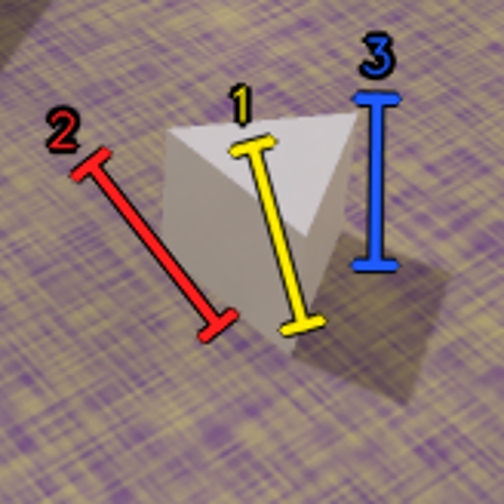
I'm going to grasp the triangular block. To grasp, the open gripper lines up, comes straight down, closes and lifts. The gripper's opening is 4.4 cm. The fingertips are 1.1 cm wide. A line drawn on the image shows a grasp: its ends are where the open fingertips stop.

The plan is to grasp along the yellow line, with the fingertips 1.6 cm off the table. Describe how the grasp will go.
It's held firmly, and lifts cleanly.
